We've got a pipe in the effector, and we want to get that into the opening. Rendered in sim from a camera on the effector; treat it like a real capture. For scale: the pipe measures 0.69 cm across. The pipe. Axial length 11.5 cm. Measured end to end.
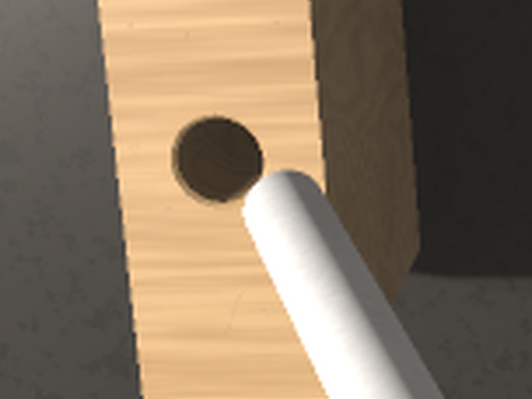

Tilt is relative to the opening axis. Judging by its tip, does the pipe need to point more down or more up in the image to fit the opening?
down

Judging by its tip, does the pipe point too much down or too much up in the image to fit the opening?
up

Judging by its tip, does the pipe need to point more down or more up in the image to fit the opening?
down

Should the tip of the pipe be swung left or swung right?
It should be swung right.

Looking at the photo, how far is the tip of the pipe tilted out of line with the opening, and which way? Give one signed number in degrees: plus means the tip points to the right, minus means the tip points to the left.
-24°

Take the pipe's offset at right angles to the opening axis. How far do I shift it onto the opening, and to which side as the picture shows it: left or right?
8.7 mm to the left

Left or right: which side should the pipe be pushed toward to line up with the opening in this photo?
left

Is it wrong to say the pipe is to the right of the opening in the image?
No
